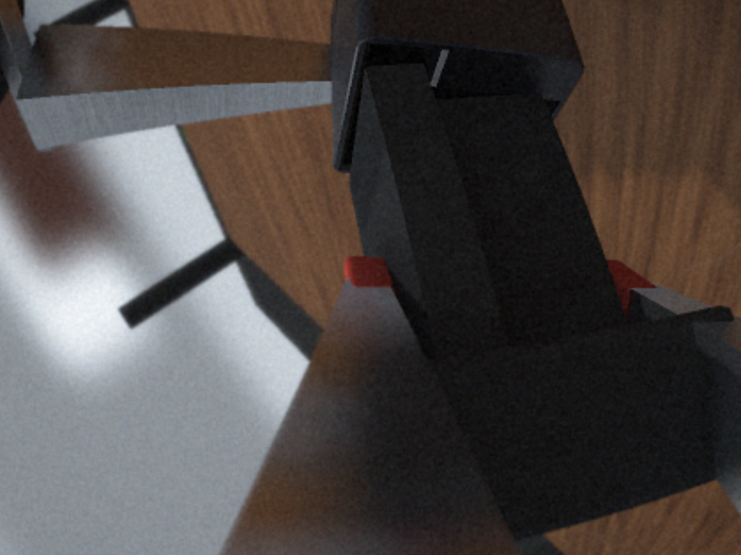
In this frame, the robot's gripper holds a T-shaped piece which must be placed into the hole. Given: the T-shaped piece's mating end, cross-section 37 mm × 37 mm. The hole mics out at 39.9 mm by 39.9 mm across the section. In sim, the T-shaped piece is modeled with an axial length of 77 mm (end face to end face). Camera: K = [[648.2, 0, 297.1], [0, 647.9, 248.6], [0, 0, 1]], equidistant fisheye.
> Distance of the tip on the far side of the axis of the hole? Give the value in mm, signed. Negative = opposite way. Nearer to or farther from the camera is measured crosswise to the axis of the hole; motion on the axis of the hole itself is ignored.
-4
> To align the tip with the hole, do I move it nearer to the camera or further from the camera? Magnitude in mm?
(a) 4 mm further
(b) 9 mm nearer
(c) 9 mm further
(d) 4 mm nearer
a
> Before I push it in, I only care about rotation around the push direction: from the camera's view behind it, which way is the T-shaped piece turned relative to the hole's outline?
Counterclockwise
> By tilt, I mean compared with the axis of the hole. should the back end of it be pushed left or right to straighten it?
left
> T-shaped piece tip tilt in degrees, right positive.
-9
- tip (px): [446, 124]
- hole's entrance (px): [450, 122]
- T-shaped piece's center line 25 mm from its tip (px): [480, 233]
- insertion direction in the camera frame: [0.02, -0.90, 0.44]
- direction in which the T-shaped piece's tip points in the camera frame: [-0.14, -0.89, 0.44]
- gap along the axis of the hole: 3 mm
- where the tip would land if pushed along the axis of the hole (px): [444, 111]
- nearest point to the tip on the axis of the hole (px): [452, 134]
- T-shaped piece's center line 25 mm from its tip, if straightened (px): [459, 235]
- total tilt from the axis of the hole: 9°
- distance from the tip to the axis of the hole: 4 mm
